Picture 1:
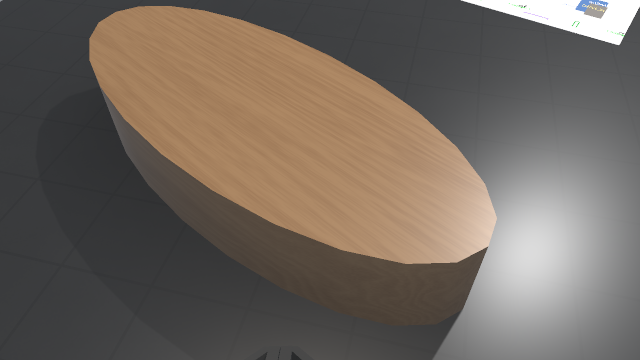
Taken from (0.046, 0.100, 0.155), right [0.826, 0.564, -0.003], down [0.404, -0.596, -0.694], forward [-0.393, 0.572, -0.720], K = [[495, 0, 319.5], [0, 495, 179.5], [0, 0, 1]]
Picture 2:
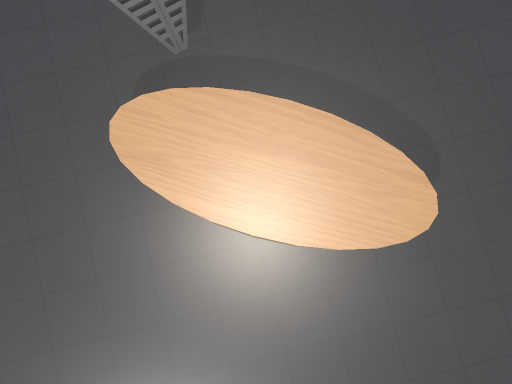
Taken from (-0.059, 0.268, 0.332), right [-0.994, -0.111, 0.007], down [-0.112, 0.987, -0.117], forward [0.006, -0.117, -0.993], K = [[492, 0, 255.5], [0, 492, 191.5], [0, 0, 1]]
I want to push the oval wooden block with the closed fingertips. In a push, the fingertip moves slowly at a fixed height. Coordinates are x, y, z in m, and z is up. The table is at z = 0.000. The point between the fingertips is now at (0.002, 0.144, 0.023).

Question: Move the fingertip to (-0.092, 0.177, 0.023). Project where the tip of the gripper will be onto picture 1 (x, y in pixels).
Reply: (139, 154)

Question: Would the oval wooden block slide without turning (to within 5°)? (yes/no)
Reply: yes

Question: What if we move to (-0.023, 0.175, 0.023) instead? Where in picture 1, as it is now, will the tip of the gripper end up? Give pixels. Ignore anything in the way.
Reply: (277, 238)
